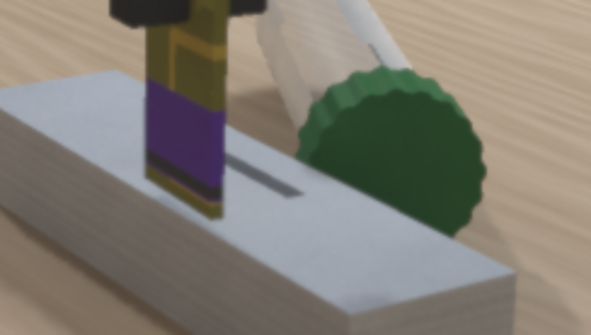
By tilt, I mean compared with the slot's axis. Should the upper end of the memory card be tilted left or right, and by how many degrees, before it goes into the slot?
Left, 2 degrees
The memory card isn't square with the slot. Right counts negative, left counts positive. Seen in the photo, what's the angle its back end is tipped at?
-2°
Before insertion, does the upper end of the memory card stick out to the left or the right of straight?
right
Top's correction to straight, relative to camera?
5° toward the camera.
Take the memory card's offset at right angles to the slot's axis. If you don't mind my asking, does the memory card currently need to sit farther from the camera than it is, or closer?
farther
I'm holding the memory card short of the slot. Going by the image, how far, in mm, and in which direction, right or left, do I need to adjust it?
10.4 mm, right
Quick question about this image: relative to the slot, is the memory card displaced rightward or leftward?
It's displaced leftward.
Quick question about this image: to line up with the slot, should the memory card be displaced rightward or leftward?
It should be displaced rightward.
